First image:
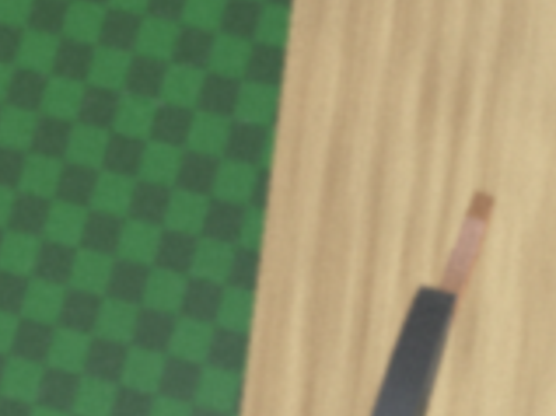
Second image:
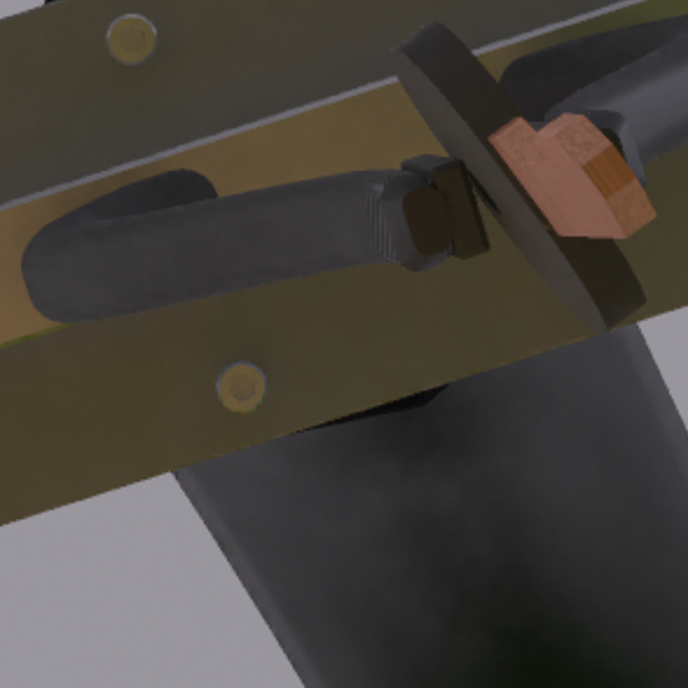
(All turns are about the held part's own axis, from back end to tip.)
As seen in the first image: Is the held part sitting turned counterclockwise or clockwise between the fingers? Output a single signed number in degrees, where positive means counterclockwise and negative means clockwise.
-19
